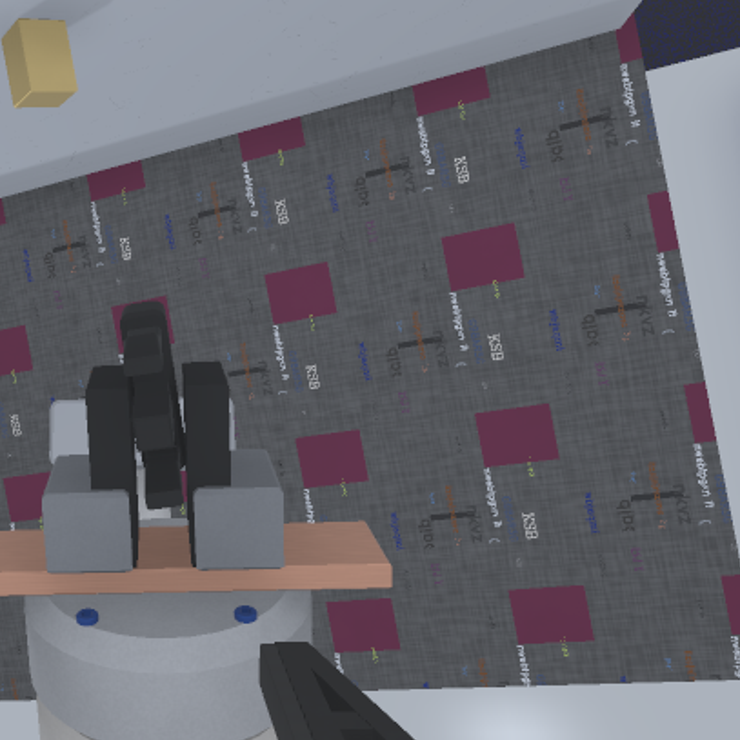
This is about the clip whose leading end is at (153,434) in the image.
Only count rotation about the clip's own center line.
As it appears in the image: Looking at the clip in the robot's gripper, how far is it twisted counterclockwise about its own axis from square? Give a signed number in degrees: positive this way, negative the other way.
6.2
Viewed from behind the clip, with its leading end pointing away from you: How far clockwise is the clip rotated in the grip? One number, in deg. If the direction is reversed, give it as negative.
6.2
